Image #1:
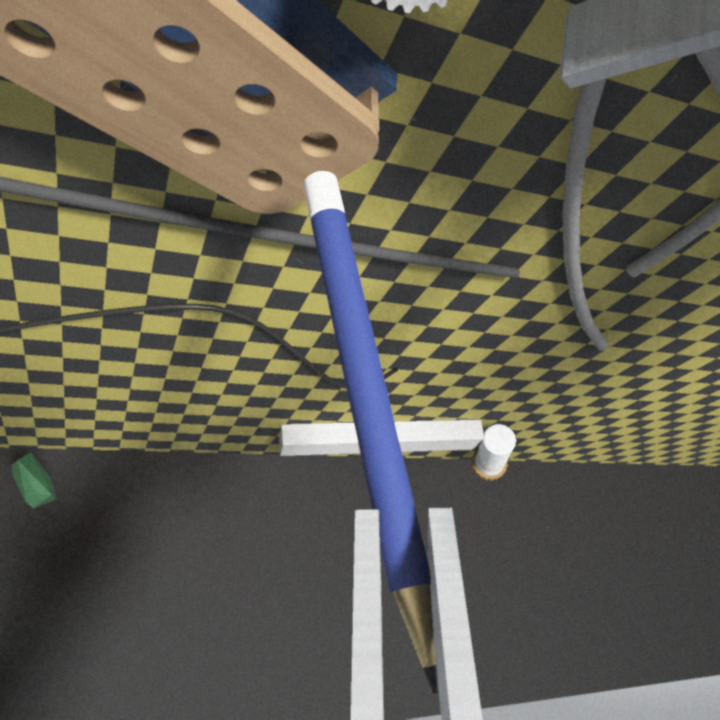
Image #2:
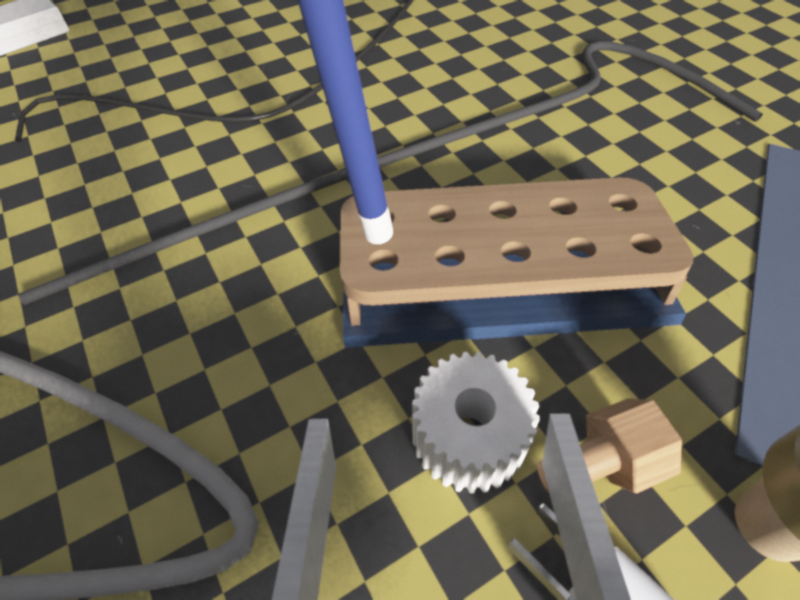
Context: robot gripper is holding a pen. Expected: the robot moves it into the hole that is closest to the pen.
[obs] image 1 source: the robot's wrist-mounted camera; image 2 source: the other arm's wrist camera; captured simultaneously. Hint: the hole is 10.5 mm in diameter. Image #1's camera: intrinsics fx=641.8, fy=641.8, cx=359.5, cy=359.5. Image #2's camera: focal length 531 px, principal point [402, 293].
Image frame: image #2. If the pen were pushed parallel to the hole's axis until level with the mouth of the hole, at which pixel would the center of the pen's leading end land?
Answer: [380, 258]

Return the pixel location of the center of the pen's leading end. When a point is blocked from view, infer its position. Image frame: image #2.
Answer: [379, 234]

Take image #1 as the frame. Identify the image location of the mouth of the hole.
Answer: [319, 144]

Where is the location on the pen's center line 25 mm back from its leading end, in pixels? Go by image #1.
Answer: [336, 256]

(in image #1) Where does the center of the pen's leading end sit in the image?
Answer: [319, 180]

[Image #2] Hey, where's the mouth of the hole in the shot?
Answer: [383, 260]

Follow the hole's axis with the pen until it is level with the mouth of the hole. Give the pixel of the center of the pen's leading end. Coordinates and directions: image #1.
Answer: [319, 147]

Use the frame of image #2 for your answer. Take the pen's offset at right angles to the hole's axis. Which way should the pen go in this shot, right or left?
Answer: It should go right.

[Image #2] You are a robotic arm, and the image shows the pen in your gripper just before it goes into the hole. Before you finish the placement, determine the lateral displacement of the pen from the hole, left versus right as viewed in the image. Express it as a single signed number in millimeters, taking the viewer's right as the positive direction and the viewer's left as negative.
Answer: -0.9 mm

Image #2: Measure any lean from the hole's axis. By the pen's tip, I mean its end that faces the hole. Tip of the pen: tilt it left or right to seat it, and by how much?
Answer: Left by 6°

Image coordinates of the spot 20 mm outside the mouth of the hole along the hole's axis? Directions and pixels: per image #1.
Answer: [318, 204]

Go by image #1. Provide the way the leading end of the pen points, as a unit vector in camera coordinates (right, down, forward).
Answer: [-0.20, -0.90, 0.38]

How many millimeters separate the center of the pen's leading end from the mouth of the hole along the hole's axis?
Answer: 11.1 mm

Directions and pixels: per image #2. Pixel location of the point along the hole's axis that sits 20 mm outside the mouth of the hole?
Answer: [380, 214]

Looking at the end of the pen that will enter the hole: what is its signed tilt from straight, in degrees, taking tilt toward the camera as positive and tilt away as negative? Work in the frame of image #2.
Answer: -9°

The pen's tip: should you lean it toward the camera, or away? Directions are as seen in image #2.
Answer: toward

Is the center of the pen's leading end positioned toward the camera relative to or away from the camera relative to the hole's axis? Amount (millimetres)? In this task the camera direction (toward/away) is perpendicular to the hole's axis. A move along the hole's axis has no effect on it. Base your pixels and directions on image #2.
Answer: 0.9 mm away

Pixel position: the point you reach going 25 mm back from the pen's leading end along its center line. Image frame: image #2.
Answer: [365, 180]

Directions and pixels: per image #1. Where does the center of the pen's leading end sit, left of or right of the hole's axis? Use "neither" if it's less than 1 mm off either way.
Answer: neither
